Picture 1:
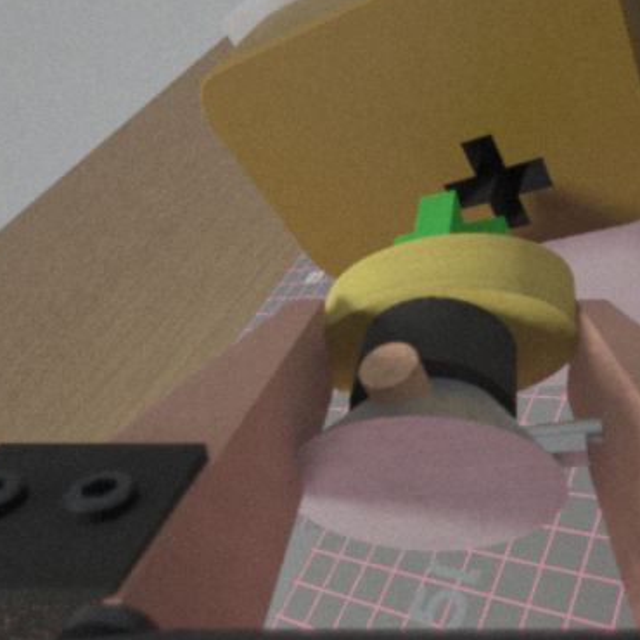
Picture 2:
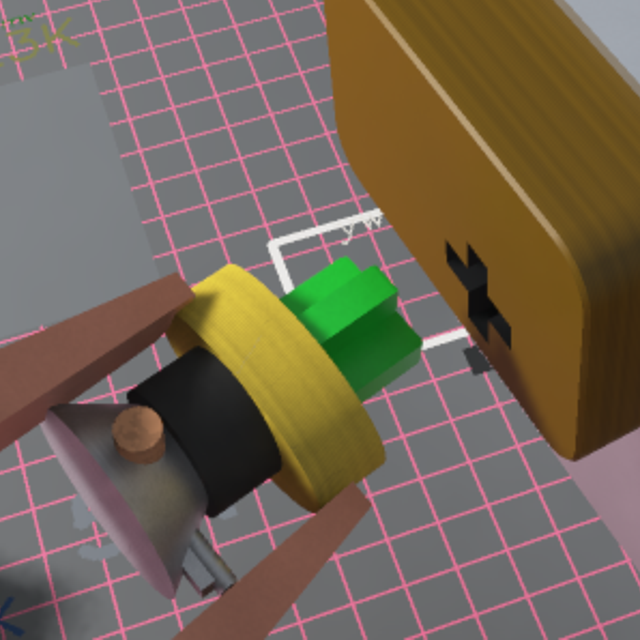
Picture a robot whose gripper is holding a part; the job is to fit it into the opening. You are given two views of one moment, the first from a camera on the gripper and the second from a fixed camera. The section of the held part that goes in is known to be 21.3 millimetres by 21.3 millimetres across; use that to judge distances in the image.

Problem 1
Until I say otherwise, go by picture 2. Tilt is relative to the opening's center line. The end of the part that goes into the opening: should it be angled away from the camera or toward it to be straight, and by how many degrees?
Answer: Toward the camera, 5°
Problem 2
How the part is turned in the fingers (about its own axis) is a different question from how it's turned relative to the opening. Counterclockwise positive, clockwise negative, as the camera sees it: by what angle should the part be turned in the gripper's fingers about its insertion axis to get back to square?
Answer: -16°
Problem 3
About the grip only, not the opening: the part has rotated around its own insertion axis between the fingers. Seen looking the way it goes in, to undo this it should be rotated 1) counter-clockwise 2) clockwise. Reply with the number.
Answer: 2
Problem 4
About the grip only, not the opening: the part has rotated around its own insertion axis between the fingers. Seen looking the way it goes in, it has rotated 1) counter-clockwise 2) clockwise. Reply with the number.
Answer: 1
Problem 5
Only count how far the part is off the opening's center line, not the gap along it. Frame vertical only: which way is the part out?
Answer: Toward the top
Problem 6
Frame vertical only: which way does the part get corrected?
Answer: Toward the bottom
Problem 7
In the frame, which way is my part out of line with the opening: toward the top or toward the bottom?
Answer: top
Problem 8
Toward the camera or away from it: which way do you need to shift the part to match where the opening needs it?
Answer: Toward
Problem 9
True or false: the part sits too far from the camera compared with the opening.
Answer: True
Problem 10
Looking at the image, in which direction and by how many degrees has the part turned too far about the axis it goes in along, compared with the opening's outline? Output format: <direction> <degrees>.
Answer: clockwise 10
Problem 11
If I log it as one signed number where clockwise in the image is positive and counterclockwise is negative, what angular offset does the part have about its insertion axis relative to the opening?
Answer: 10°
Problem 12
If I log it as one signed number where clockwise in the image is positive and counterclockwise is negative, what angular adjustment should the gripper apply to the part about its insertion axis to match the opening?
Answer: -10°
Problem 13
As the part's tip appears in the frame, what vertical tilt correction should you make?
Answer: Tip tilted down
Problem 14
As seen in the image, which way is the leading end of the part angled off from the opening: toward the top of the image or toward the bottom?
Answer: top
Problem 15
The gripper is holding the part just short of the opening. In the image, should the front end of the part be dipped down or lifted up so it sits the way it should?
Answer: down
